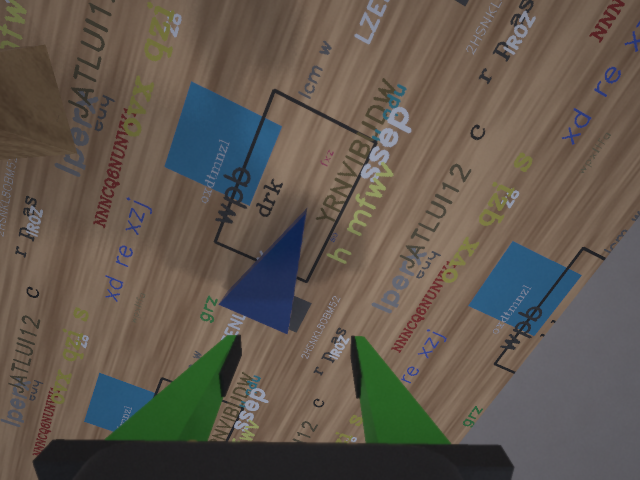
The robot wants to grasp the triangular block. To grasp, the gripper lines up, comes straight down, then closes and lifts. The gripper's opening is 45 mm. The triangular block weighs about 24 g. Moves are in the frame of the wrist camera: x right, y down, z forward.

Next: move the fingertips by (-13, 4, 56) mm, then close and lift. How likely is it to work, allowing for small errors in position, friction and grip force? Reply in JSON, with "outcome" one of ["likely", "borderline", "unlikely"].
{"outcome": "borderline"}
